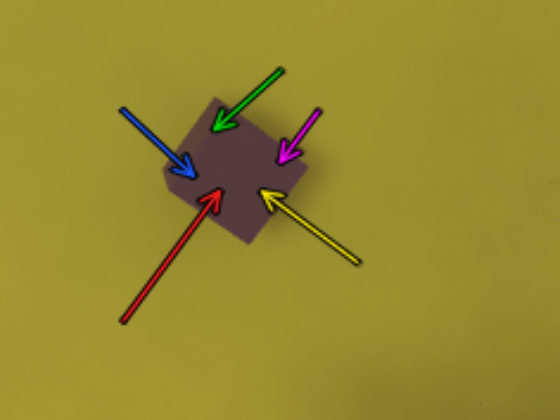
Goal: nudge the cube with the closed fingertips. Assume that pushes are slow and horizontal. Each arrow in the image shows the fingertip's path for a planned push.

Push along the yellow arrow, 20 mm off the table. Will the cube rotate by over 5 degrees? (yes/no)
no
